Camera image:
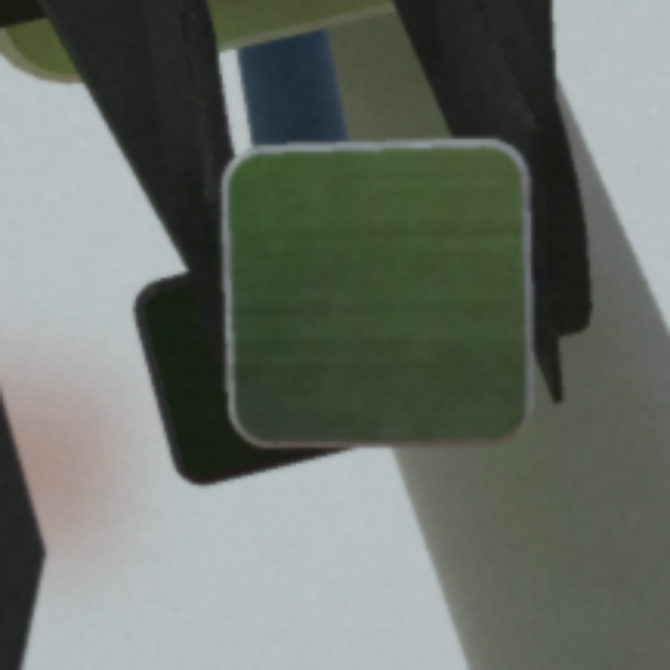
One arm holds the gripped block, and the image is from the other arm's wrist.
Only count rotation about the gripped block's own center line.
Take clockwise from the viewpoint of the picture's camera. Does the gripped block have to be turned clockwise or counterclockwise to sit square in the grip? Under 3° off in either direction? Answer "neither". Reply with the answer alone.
Counterclockwise

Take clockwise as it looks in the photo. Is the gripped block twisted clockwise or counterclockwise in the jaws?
Clockwise
